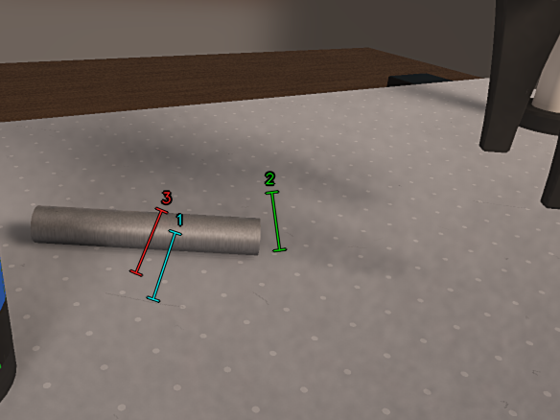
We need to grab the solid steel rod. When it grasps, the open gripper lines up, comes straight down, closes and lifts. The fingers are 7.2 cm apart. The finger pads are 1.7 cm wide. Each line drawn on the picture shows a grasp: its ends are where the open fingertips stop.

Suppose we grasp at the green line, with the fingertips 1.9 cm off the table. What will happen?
The fingers miss it, and close on air.
